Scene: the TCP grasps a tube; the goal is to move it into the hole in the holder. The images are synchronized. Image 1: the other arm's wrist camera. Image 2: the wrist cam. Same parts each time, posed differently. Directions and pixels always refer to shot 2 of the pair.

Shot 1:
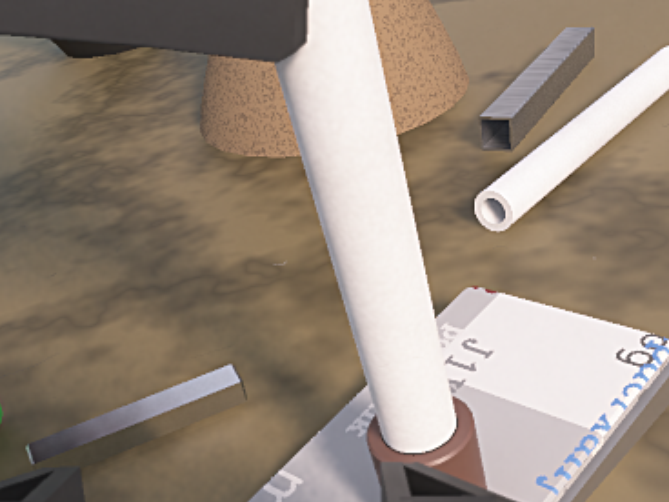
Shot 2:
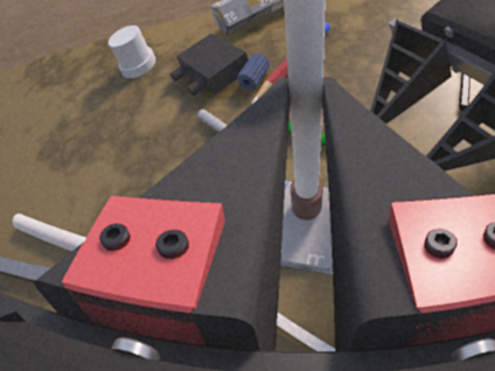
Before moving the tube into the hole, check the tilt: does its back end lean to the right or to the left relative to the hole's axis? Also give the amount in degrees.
0 degrees
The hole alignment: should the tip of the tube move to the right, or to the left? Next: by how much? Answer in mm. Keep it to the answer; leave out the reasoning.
0 mm
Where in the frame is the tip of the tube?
(306, 188)
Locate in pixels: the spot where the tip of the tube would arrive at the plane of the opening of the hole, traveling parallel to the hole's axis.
(306, 188)
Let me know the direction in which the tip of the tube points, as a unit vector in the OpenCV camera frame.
[0.05, 0.68, 0.73]
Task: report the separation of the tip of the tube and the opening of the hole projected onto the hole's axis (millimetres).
0 mm

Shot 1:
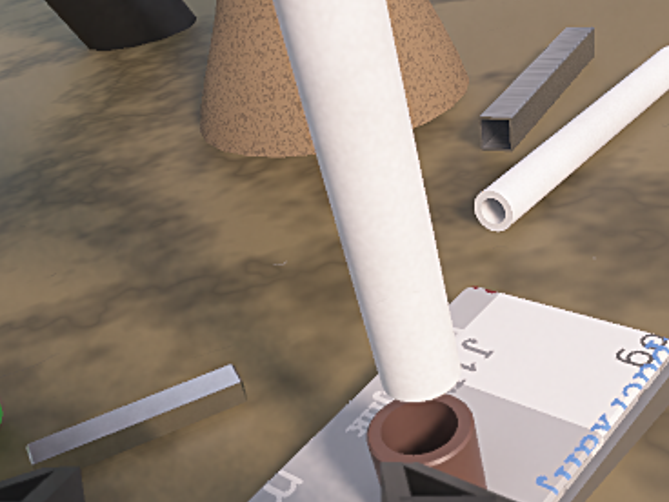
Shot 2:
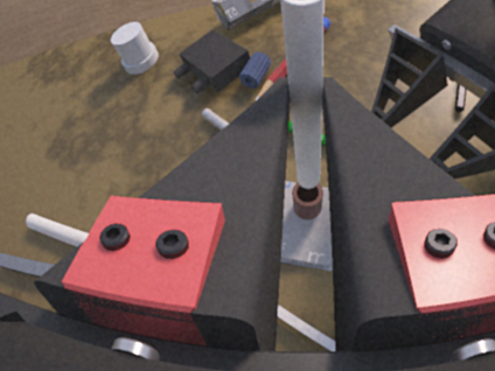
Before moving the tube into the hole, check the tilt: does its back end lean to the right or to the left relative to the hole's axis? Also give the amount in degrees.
Left, 1 degree
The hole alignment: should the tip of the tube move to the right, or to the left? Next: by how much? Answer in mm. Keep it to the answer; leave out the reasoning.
0 mm
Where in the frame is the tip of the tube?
(308, 177)
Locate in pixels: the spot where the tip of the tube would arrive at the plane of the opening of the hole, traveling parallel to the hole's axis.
(308, 187)
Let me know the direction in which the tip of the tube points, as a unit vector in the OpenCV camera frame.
[0.07, 0.61, 0.79]
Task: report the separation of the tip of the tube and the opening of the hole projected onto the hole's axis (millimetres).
11 mm

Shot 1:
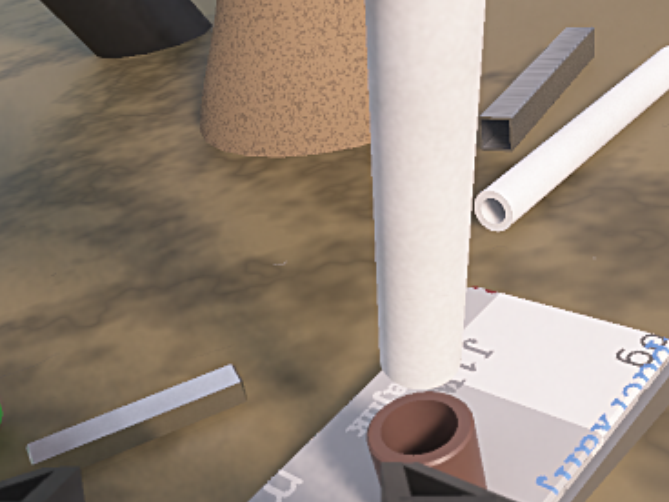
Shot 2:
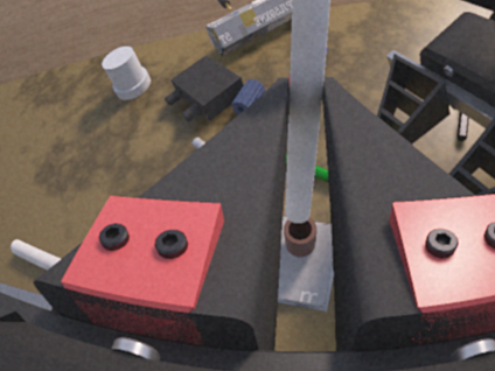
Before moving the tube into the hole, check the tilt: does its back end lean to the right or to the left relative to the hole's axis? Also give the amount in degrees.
Right, 4 degrees
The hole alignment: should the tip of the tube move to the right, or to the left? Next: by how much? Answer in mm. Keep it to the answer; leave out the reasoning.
Right, 1 mm
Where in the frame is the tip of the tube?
(297, 213)
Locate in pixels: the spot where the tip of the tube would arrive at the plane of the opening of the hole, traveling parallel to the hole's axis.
(298, 224)
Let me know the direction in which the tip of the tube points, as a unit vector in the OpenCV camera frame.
[-0.02, 0.83, 0.56]
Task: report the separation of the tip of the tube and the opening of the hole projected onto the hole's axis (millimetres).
13 mm

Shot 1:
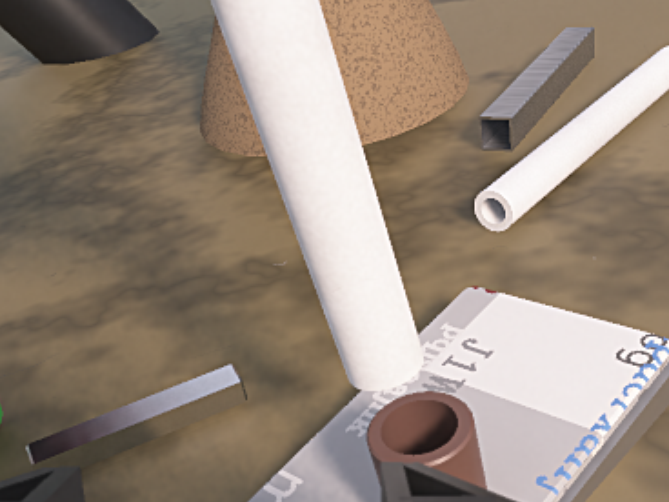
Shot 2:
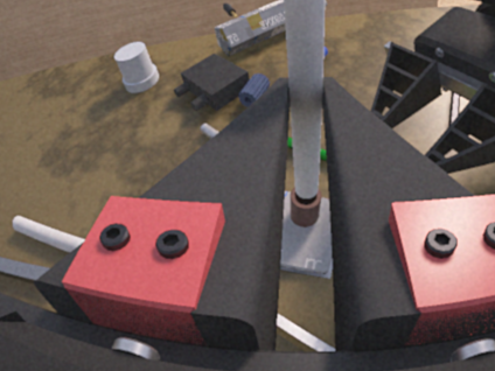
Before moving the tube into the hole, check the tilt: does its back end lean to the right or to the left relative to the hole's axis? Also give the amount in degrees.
Left, 2 degrees
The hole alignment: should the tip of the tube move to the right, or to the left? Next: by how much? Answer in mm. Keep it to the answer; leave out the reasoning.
0 mm
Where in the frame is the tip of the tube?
(306, 188)
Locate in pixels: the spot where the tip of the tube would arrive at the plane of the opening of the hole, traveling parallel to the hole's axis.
(305, 200)
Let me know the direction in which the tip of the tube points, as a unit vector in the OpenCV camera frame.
[0.05, 0.68, 0.73]
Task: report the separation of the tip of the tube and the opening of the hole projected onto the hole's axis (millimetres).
11 mm

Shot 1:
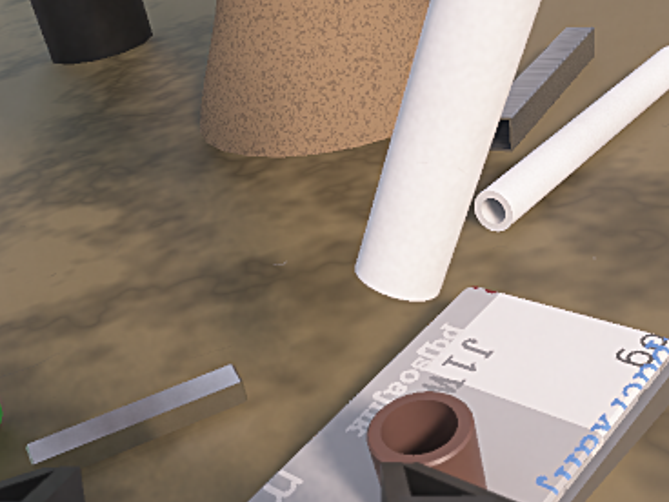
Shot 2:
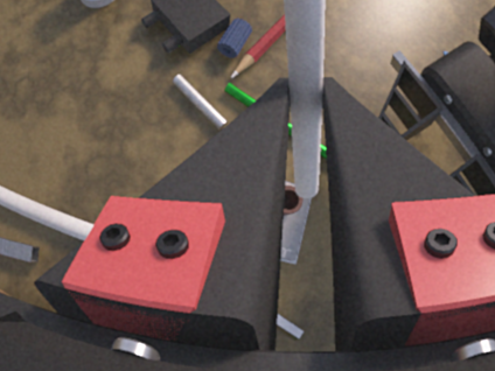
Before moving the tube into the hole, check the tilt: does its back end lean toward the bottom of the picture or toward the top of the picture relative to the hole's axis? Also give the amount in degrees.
Up, 27 degrees
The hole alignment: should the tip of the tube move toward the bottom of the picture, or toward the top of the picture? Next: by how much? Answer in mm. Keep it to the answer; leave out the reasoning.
Down, 2 mm
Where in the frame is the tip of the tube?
(306, 188)
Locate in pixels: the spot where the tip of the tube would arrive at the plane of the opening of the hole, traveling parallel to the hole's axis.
(289, 195)
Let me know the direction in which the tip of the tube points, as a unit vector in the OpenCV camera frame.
[0.05, 0.68, 0.73]
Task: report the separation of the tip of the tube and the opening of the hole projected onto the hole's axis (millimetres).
26 mm

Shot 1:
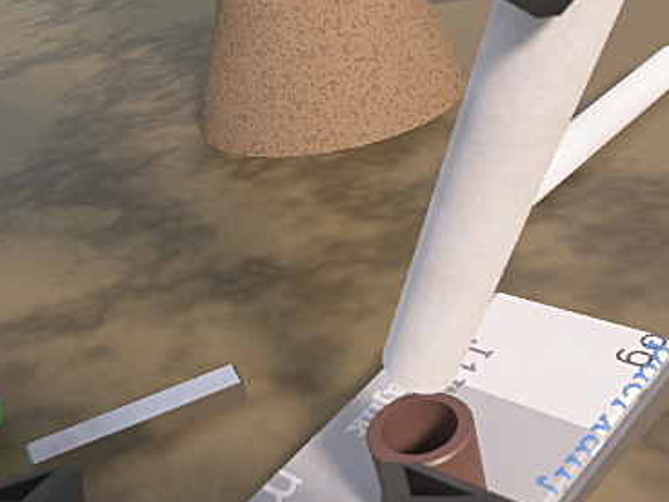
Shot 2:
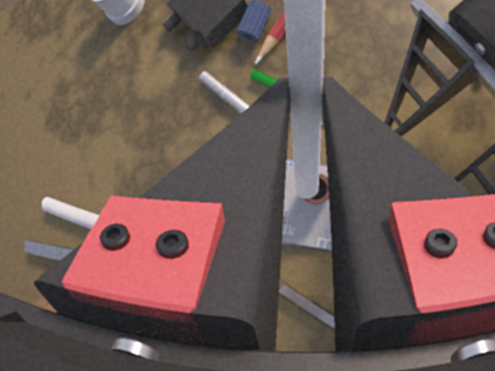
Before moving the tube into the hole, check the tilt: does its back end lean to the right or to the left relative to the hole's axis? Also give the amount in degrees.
Right, 1 degree
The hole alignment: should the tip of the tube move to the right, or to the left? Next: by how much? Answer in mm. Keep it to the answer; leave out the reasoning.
Right, 4 mm
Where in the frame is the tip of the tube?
(306, 188)
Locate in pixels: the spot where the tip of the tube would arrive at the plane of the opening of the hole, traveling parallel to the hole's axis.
(307, 189)
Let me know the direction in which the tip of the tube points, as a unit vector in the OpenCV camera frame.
[0.05, 0.68, 0.73]
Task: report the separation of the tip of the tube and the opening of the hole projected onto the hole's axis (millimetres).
8 mm
